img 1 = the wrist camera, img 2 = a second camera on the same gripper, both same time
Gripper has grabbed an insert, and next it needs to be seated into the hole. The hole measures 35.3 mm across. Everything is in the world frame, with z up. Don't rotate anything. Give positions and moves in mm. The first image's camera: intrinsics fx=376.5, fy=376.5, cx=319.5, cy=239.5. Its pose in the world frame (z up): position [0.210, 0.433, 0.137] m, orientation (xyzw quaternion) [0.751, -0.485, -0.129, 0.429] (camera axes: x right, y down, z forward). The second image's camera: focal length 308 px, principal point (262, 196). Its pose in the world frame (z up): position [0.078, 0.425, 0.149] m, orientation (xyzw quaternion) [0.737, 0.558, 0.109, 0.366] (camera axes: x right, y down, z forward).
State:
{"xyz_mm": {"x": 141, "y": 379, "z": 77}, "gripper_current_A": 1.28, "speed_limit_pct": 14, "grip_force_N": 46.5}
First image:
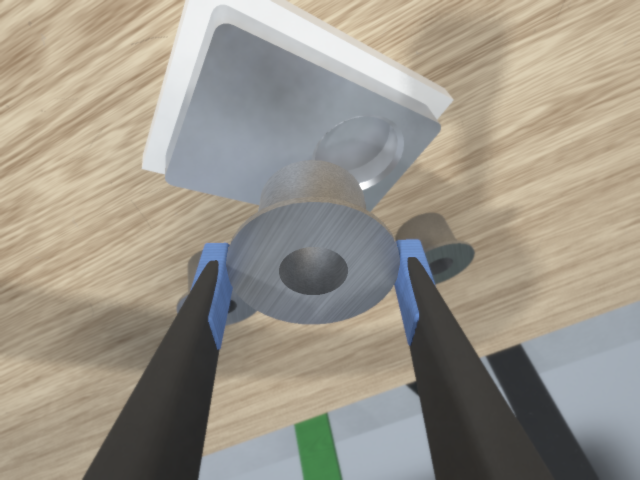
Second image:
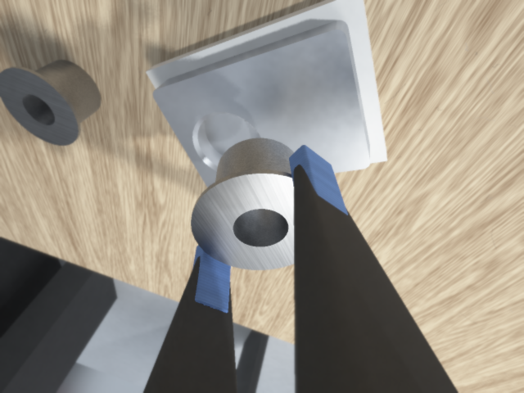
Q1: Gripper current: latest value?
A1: 1.28 A
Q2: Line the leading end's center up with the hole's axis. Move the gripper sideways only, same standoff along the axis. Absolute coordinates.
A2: {"x": 144, "y": 350, "z": 77}
